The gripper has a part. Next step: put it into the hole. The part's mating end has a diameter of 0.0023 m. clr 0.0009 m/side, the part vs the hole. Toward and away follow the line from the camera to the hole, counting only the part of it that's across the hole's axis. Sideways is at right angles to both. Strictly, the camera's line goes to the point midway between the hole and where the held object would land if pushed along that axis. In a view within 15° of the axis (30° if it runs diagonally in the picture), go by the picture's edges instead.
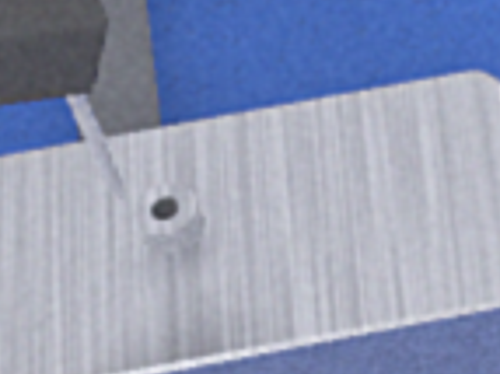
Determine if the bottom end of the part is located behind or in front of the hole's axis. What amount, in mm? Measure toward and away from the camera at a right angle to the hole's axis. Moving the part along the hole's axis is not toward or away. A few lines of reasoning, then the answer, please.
Tip at (122, 198), hole at (164, 208)
Gap along the axis ≈ 1.7 mm
Pushed straight in, it lands at (125, 205)
Its miss has a component of 19.4 px away from the viewer
Scale that way ≈ 5.51 px/mm
Offset = 19.4 / 5.51 = 3.5 mm
Final answer: 3.5 mm behind
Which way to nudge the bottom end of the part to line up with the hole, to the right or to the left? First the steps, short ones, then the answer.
Tip at (122, 198), hole at (164, 208)
Gap along the axis ≈ 1.7 mm
Pushed straight in, it lands at (125, 205)
Its miss has a component of 34.6 px to the left
Scale that way ≈ 7.2 px/mm
Offset = 34.6 / 7.2 = 4.8 mm
Final answer: Right
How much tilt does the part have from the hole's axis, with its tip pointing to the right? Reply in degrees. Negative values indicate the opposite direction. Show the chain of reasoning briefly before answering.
Tip at (122, 198)
20 mm back along its center line: (86, 121)
If it were straight, that would be at (85, 121)
The difference has a component of 0.9 px to the right
At about 7.55 px/mm, that's 0.9 / 7.55 = 0.1 mm
Its back end leans asin(0.1 / 20) = 0° that way
Final answer: 0
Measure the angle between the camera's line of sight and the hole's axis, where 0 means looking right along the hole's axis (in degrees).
36
